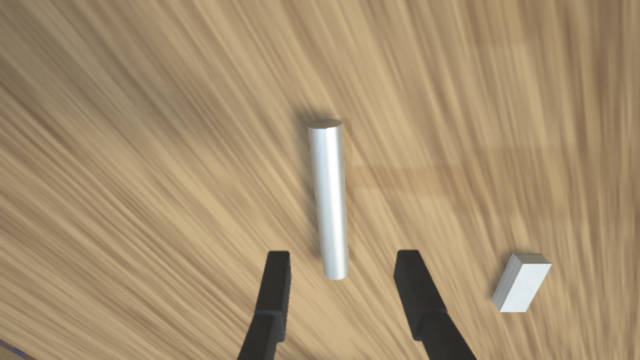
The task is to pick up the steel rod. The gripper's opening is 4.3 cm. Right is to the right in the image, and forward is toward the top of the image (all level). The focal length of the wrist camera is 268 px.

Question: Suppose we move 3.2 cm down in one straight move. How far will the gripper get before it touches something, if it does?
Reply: All the way

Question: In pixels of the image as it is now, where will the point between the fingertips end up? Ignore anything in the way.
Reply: (337, 218)

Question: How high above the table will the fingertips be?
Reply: 5.4 cm
